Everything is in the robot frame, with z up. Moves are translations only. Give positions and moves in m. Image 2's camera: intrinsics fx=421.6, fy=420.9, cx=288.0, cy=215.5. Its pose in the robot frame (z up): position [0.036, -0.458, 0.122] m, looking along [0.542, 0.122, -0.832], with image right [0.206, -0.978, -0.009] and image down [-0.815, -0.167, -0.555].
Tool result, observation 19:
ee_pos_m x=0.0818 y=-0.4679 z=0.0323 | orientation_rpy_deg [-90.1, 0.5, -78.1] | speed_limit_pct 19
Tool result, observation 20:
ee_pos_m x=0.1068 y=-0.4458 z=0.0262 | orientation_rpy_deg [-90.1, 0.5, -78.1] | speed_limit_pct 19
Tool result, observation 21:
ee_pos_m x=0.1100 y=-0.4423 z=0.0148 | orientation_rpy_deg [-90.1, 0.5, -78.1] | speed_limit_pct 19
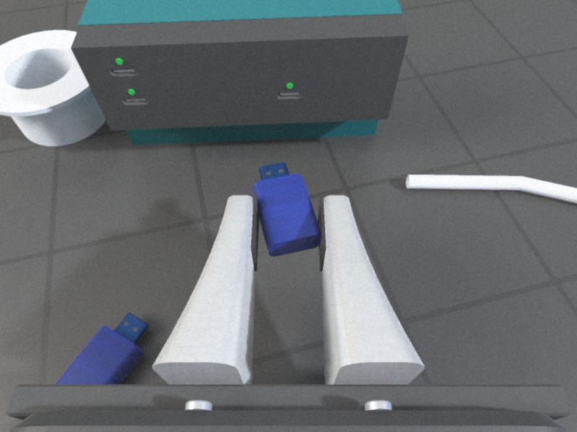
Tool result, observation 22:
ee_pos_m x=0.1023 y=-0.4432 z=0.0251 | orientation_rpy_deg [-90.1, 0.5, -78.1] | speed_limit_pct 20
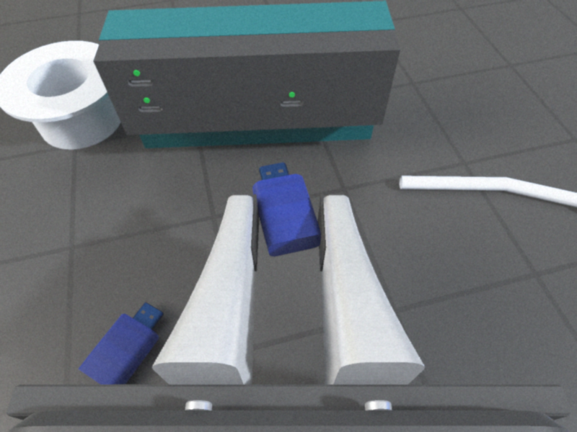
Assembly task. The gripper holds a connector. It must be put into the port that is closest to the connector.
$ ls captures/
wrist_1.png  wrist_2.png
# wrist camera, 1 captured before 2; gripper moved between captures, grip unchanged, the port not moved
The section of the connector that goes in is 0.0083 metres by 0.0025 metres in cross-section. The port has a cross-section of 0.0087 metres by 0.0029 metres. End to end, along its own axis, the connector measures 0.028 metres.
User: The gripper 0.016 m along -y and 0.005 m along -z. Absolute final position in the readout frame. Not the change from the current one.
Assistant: x=0.1023 y=-0.4592 z=0.0201
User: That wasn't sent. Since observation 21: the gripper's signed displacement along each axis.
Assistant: x=-0.0077 y=-0.0009 z=0.0103
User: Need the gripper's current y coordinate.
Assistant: -0.4432
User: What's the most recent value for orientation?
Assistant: [-90.1, 0.5, -78.1]
